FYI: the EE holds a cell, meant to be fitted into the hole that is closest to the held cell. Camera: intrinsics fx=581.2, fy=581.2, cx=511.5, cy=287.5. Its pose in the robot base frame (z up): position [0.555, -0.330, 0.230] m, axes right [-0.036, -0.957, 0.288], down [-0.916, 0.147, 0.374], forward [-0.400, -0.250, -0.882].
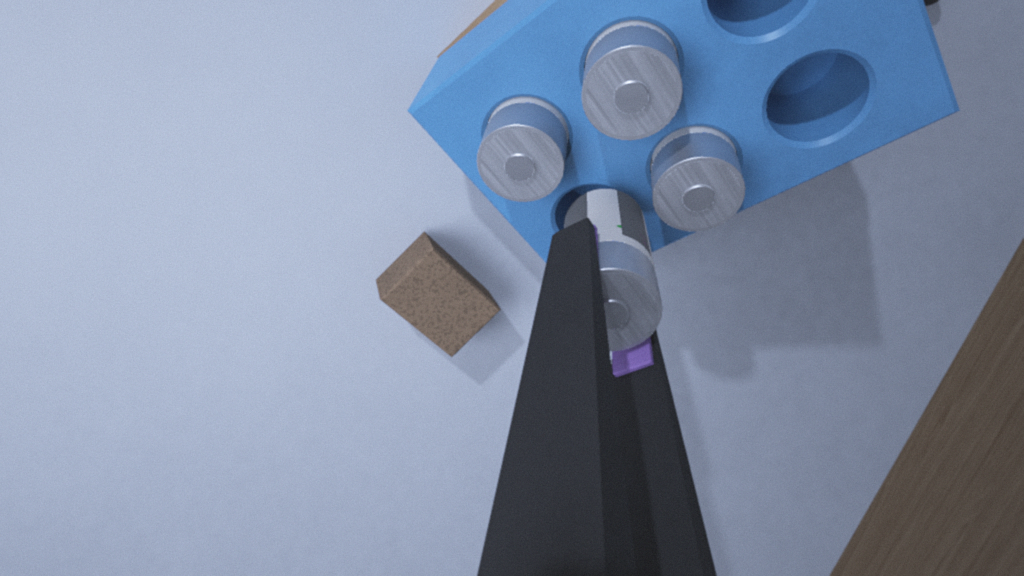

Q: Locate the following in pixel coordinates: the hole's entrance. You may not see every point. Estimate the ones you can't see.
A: (592, 219)
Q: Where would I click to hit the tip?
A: (603, 225)
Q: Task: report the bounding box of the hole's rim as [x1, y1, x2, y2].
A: [554, 187, 631, 249]
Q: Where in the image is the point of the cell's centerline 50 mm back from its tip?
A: (610, 312)
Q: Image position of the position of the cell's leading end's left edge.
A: (564, 224)
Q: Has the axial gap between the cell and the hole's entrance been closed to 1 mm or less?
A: no
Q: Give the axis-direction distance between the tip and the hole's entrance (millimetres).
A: 9 mm
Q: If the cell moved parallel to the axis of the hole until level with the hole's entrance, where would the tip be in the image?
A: (604, 208)
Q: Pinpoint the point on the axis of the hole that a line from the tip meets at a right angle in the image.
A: (591, 236)
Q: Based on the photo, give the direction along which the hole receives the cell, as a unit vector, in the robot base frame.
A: [0.33, -0.41, -0.85]
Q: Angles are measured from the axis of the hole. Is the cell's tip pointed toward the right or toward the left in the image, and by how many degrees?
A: Toward the left, 3°
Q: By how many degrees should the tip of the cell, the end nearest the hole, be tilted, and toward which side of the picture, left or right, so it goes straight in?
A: 3° to the right
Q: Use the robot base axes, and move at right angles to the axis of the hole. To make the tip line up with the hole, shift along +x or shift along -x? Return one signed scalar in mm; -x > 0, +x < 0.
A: 4
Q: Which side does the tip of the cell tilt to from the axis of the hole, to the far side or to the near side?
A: far side
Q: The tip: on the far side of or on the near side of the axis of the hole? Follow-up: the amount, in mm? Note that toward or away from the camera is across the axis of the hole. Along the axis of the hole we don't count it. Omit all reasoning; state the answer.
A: near side, 5 mm
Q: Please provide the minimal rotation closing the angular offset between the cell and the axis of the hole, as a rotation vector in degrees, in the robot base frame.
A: [-3, -10, 4]
